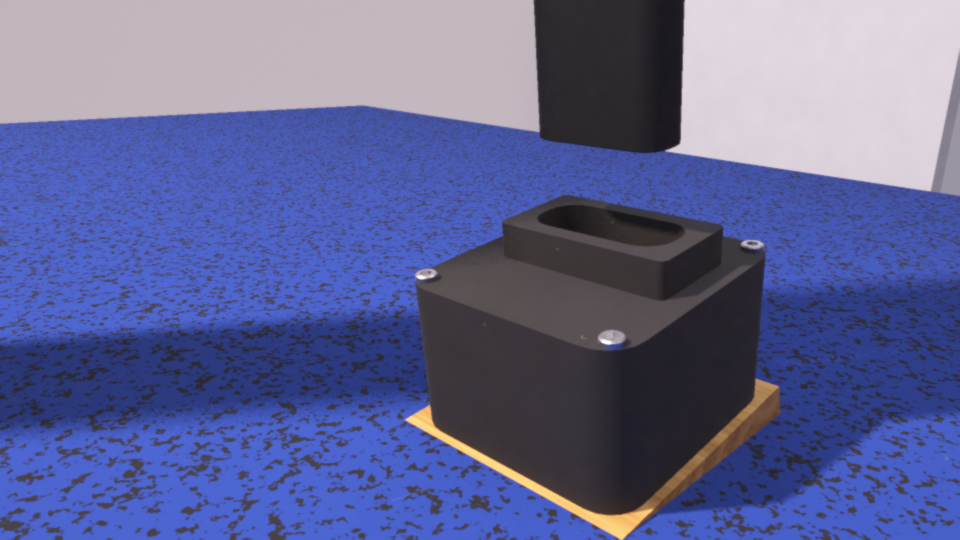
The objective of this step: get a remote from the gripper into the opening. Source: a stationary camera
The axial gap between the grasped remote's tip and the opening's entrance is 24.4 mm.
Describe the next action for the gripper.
It's lined up and straight, so slide it straight in.
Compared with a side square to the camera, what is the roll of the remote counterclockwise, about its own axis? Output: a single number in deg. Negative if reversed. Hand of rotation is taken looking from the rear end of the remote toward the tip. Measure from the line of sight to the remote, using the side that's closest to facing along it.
-36
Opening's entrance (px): (608, 223)
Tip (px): (607, 139)
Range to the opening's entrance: 21.5 cm
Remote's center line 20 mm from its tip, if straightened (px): (606, 64)
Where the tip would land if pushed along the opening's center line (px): (607, 223)
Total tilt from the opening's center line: 0 deg
